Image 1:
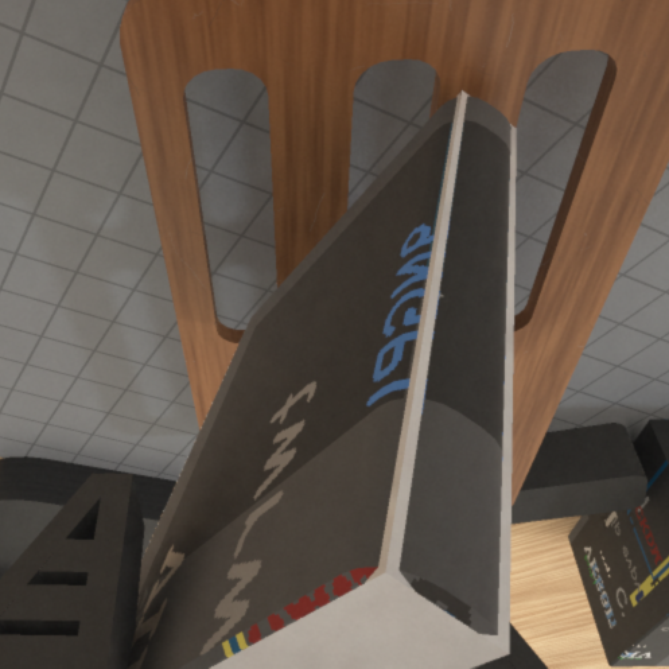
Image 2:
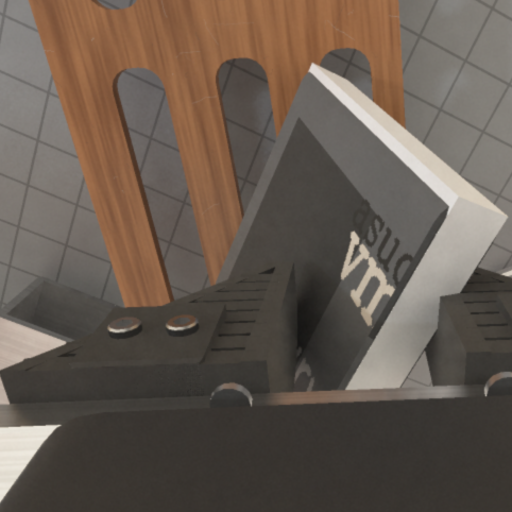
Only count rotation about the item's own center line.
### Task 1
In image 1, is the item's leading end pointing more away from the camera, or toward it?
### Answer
Away
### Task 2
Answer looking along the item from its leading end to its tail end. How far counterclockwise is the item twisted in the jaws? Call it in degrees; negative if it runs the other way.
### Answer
29
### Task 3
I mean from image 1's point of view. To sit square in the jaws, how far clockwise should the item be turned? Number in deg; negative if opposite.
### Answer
-29
